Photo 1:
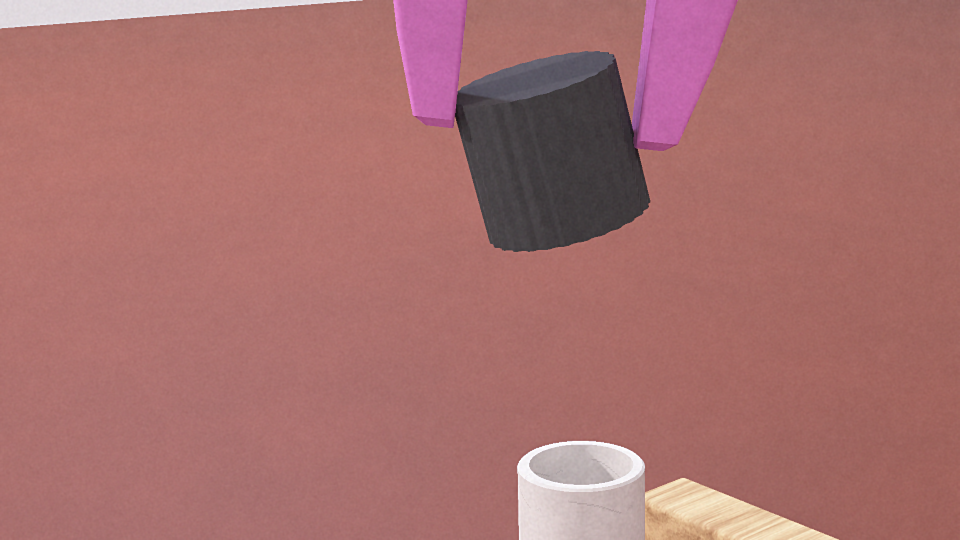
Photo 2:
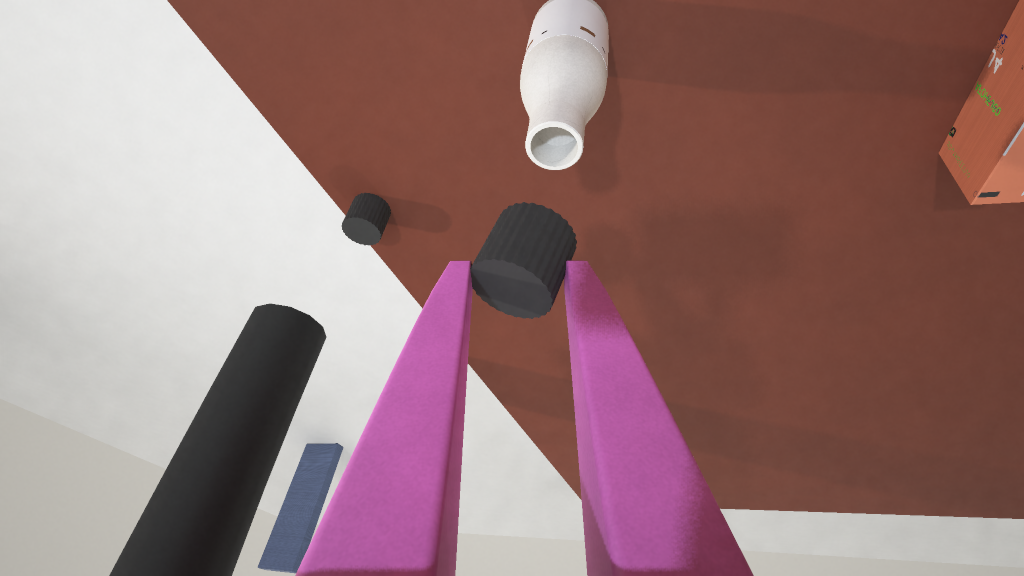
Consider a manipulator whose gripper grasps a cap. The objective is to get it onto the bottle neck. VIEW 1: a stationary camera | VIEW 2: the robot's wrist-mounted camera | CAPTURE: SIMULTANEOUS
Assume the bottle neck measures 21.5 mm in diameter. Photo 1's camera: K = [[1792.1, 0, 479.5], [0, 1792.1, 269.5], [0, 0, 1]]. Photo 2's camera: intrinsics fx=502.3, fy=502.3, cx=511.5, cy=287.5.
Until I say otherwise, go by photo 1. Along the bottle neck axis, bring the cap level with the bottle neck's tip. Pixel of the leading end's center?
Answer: (571, 468)

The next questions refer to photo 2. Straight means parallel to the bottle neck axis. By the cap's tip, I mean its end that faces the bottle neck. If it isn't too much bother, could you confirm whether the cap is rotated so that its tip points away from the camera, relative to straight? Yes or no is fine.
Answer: No

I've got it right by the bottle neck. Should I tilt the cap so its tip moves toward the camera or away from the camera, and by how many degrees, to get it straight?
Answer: Tip away from the camera, 2°

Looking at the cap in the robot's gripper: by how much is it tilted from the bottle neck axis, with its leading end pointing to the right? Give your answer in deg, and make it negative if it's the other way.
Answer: +13

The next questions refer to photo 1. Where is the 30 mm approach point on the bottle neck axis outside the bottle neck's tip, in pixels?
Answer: (579, 294)

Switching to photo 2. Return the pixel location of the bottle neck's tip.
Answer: (554, 147)

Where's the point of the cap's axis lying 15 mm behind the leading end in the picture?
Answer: (520, 268)

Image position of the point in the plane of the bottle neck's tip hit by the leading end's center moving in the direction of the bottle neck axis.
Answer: (549, 151)

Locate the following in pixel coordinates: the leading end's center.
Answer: (537, 234)

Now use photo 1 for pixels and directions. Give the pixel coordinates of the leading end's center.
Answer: (569, 219)

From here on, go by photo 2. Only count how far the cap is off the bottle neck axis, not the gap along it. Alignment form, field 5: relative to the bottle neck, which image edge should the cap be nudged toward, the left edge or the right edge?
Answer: Right edge

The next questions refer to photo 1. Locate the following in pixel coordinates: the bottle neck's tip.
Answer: (581, 464)

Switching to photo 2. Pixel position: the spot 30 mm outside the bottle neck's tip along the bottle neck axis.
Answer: (546, 202)

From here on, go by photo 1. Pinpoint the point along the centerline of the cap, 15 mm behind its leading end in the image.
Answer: (546, 131)

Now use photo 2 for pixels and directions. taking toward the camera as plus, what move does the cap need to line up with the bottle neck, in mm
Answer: +2.0 mm
